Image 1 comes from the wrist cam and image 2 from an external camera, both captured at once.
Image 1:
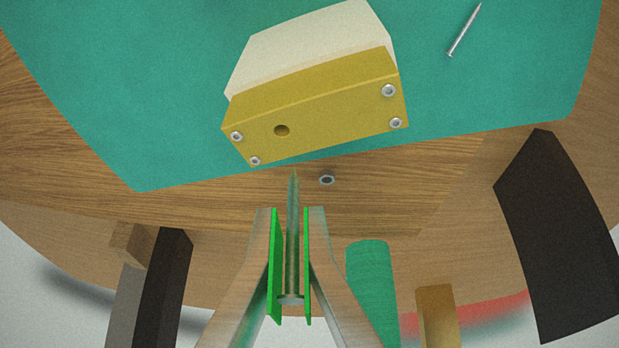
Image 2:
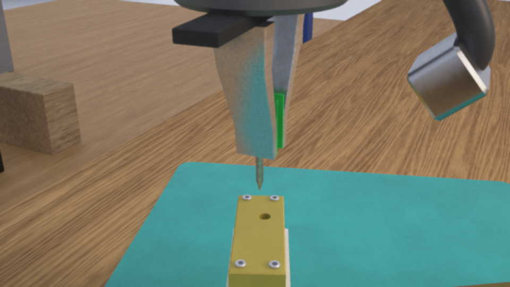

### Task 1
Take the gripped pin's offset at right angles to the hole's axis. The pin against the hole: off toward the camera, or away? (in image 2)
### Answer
toward the camera
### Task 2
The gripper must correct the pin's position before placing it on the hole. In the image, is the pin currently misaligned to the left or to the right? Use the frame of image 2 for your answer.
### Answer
To the left
